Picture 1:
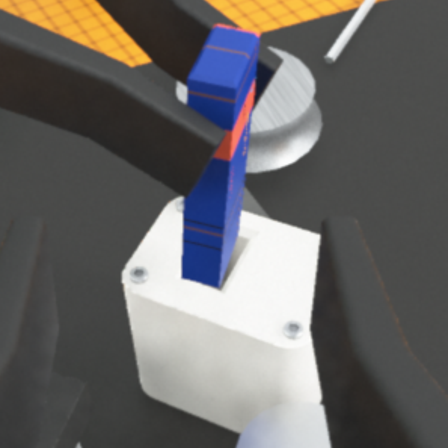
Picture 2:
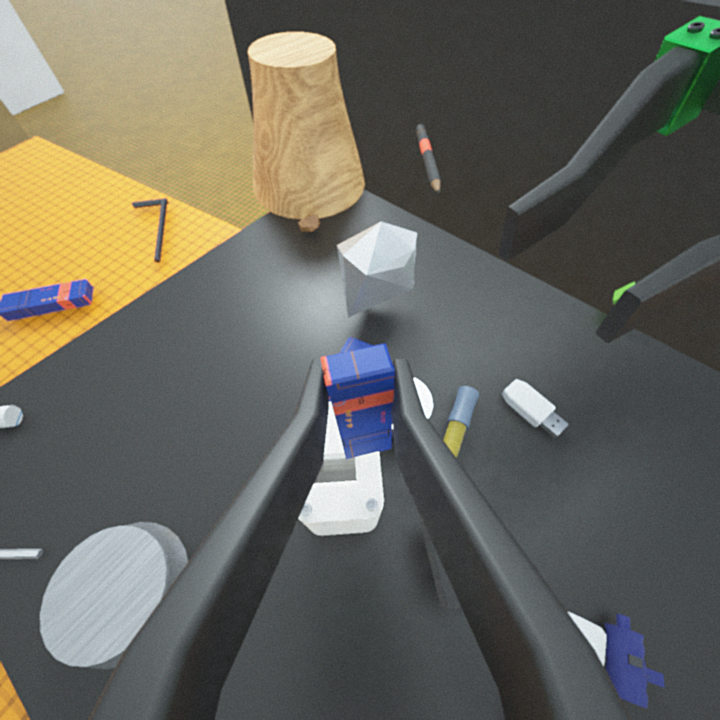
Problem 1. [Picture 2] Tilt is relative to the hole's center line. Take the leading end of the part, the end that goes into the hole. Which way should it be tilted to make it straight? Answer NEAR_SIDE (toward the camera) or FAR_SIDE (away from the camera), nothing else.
FAR_SIDE
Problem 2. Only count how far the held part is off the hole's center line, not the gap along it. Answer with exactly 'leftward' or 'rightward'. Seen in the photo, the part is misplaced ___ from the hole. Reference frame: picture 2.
rightward
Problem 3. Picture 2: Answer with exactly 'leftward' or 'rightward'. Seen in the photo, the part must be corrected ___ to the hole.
leftward
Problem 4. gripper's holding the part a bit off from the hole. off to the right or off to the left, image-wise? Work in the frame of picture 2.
to the right
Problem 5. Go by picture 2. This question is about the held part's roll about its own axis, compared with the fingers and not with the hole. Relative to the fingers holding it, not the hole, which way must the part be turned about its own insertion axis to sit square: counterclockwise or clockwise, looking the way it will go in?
Clockwise
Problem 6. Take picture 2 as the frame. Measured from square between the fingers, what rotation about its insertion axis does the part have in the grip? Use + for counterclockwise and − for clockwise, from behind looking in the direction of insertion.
13°
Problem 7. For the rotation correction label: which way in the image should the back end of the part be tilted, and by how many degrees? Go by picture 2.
Right, 3°
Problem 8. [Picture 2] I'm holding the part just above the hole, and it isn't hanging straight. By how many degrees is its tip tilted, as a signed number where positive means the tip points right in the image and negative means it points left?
3°
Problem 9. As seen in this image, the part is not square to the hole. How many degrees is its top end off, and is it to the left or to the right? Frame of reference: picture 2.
3 degrees, to the left
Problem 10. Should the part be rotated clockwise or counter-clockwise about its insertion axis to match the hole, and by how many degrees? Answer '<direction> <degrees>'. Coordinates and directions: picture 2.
clockwise 9
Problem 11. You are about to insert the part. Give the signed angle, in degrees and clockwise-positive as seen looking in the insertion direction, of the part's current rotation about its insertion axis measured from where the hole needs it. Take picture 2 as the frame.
-9°
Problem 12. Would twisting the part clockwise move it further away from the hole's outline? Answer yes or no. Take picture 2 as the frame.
No
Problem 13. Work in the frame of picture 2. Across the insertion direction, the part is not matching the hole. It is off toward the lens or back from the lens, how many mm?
Back from the lens, 4.8 mm.
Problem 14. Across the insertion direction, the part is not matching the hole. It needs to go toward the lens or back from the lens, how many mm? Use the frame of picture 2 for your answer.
Toward the lens, 4.8 mm.
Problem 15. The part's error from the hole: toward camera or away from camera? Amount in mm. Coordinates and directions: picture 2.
Away from camera, 4.8 mm.
